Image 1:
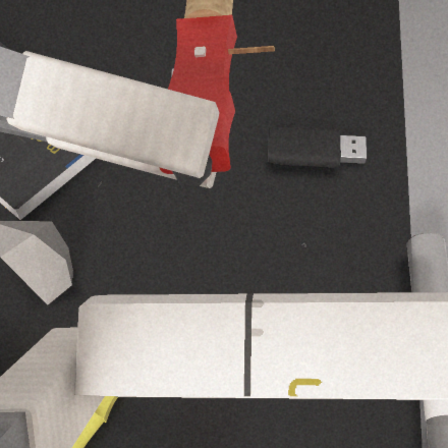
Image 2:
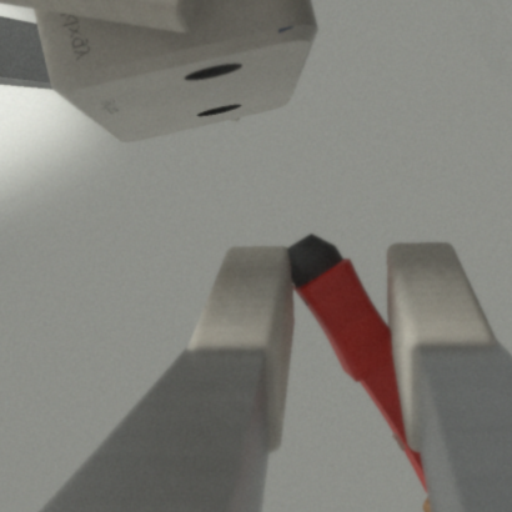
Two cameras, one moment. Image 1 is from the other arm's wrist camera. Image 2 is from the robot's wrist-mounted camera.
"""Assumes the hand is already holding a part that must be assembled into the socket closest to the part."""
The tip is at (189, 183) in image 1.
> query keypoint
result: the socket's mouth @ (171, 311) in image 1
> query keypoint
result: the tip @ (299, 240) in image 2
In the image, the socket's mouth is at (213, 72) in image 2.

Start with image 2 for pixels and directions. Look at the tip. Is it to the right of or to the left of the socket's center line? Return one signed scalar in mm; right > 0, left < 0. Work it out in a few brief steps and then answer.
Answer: Tip at (299, 240), socket at (213, 72)
Gap along the axis ≈ 27.1 mm
Pushed straight in, it lands at (257, 63)
Its miss has a component of 44.8 px right
Scale that way ≈ 6.74 px/mm
Offset = 44.8 / 6.74 = 6.6 mm
So: 6.6
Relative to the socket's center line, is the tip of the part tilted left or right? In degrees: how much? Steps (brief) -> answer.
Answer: Tip at (299, 240)
20 mm back along its center line: (370, 355)
If it were straight, that would be at (331, 372)
The difference has a component of 42.2 px right
At about 6.74 px/mm, that's 42.2 / 6.74 = 6.3 mm
Its back end leans asin(6.3 / 20) = 18° that way, so its tip points left
So: Left, 18 deg
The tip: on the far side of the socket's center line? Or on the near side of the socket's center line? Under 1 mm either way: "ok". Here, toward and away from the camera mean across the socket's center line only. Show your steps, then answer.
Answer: Image 2: tip at (299, 240), socket at (213, 72)
Image 1: tip at (189, 183), socket at (171, 311)
Let g be the gap along the axis, d the offset away from image 2's camera, and s the offset to the right in image 2
s ≈ 6.7 mm
In image 2 it looks 26.9 mm out along the axis: 0.98 g + 0.19 d = 26.9
In image 1 it looks 2.9 mm across the axis (right is positive): 0.98 d + 0.21 s = 2.9
Solving: g = 27.2 mm, d = 1.5 mm
So: Far side
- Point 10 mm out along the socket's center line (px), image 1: (172, 259)
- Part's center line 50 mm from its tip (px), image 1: (209, 8)
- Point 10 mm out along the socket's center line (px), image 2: (228, 137)
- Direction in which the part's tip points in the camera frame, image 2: [-0.52, -0.85, 0.01]
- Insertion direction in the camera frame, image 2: [-0.23, -0.97, 0.03]
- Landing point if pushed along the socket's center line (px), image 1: (186, 315)
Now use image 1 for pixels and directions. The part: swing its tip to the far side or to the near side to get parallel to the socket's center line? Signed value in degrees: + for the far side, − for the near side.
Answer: 18
